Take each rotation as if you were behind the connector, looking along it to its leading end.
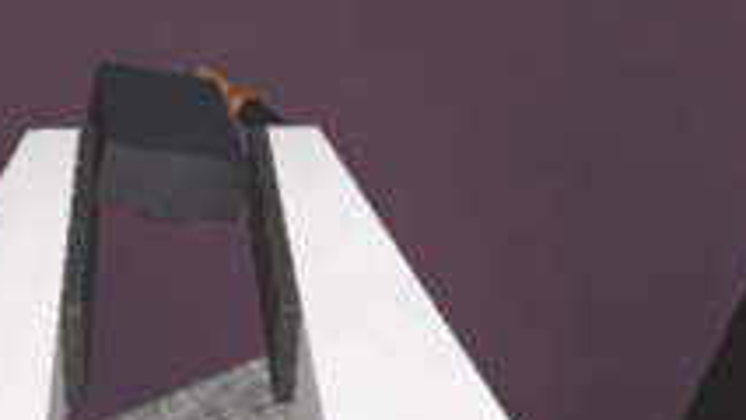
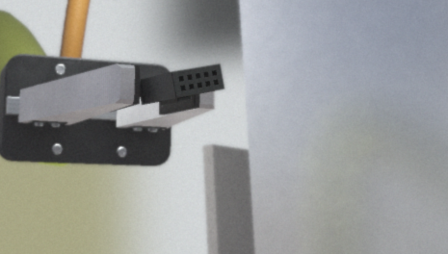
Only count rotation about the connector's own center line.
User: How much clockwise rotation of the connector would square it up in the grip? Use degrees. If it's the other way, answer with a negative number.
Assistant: -13
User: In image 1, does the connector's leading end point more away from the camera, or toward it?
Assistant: Away
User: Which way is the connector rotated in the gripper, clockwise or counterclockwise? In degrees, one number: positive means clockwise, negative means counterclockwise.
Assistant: 13
